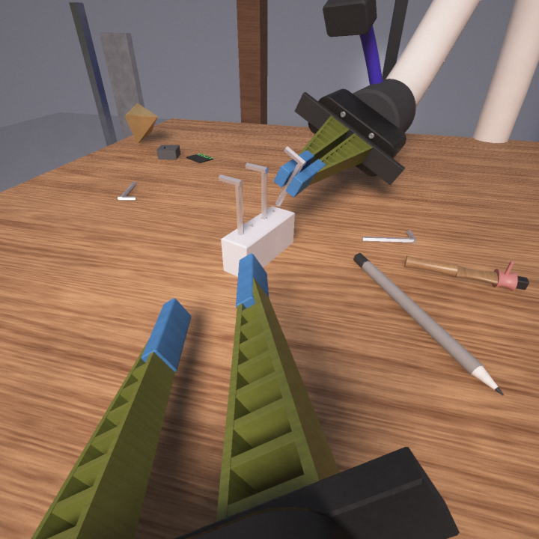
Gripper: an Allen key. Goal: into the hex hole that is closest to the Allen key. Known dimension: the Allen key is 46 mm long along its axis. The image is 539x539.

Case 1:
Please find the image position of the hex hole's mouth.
(274, 210)
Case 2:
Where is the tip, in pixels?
(277, 204)
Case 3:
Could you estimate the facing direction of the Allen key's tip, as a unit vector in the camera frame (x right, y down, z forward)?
[-0.38, 0.56, 0.74]
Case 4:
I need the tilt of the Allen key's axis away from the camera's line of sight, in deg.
52.1
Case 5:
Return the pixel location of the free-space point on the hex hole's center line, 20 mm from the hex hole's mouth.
(275, 187)
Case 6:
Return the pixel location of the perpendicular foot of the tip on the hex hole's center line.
(274, 206)
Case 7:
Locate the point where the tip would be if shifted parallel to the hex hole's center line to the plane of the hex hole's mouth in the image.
(277, 209)
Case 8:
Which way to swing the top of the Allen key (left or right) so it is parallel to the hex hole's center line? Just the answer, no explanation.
left
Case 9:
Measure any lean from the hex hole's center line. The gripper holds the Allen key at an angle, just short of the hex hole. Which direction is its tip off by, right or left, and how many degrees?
Left, 22.2 degrees
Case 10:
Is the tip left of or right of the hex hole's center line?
right
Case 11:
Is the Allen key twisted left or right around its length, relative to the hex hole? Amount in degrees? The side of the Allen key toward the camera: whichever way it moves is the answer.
Hard to tell from this view: somewhere between 61.0° left and 17.0° right. A closer look or another angle would help.
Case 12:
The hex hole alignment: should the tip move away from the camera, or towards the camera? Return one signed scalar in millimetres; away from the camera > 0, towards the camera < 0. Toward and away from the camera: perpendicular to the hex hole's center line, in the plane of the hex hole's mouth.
-3.5
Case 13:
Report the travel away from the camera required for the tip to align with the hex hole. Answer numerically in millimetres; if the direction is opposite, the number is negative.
-3.5
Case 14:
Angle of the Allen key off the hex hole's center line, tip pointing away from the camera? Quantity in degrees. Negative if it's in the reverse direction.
+17.0
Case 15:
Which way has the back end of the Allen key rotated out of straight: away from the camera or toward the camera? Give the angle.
Toward the camera, 17.0°
